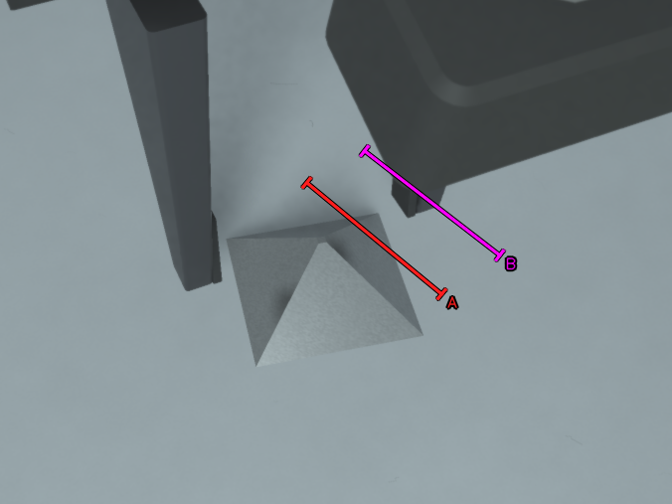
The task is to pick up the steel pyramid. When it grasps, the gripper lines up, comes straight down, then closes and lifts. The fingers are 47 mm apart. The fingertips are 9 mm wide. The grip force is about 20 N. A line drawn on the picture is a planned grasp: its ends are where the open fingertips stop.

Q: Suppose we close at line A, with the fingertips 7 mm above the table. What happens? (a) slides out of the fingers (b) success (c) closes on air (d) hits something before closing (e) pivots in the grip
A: a
